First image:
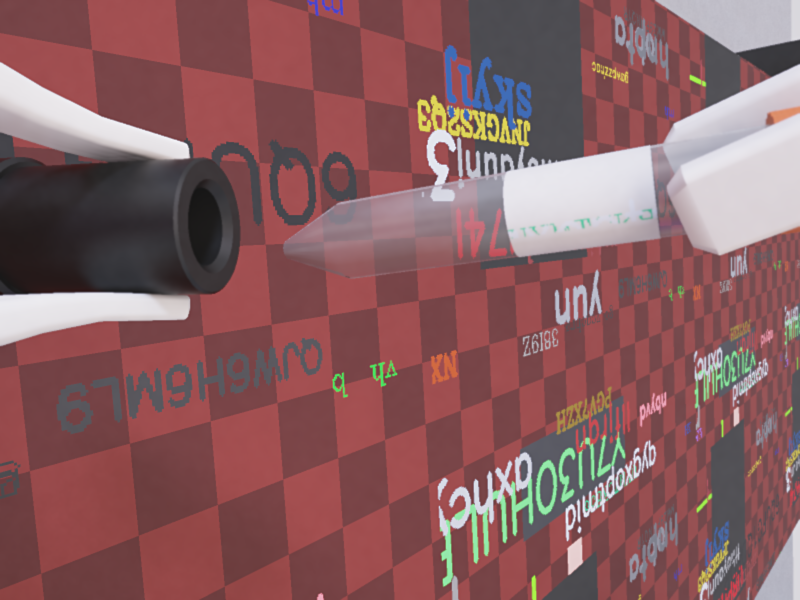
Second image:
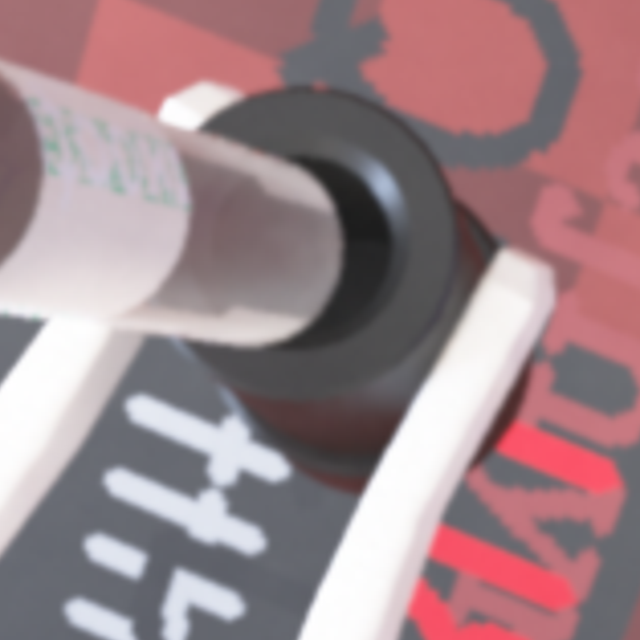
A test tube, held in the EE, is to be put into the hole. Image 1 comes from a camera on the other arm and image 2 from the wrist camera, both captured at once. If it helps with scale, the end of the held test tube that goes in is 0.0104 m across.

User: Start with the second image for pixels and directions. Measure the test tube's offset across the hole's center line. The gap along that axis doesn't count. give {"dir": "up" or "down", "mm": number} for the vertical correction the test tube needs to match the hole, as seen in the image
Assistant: {"dir": "up", "mm": 3.8}

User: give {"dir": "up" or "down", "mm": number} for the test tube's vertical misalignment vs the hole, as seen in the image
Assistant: {"dir": "down", "mm": 3.8}

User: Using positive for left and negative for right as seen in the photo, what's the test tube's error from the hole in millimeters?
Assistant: -2.3 mm

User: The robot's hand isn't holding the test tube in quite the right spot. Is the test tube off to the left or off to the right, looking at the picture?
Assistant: It's off to the right.

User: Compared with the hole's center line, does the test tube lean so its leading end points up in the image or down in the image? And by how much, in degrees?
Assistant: 6 deg up

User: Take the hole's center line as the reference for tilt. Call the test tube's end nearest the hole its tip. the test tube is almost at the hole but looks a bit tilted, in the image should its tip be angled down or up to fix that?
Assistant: its tip should be angled down.

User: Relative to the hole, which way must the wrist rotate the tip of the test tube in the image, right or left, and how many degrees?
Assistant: Left, 10 degrees
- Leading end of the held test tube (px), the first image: (288, 249)
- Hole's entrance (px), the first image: (211, 226)
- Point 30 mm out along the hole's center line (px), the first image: (410, 220)
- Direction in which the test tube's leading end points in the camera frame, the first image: [-0.92, 0.10, 0.39]
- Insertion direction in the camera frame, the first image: [-0.98, 0.00, 0.22]
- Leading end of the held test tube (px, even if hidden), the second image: (305, 263)
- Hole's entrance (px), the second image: (299, 241)
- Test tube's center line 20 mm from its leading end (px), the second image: (179, 232)
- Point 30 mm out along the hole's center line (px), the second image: (213, 131)
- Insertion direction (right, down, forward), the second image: [-0.01, 0.12, 0.99]
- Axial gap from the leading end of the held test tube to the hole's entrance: 12.8 mm
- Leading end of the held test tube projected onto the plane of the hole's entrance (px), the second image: (335, 300)
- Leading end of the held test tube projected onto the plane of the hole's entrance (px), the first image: (204, 251)

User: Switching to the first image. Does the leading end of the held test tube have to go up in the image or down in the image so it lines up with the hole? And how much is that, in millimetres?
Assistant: 3.6 mm up

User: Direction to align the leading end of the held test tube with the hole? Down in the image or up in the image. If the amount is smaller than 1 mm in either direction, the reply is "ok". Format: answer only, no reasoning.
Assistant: Up

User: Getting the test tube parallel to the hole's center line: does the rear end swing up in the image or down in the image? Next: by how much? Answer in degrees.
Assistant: 7 deg down
